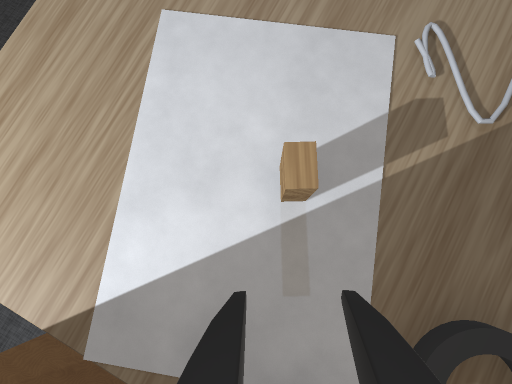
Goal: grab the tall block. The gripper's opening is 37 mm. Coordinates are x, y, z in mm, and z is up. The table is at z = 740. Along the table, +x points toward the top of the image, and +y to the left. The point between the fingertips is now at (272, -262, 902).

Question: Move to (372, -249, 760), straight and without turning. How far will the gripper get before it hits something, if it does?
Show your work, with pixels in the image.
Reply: Path of the gripper's tip: (293, 294) to (263, 151)
Height above the table: 162 mm to 20 mm
After 107 mm, a finger hits the tall block at (295, 183).
Answer: About 107 mm

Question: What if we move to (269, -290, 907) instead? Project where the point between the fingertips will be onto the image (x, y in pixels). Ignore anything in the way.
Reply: (372, 306)

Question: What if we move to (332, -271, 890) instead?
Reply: (308, 154)

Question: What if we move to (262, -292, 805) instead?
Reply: (324, 284)
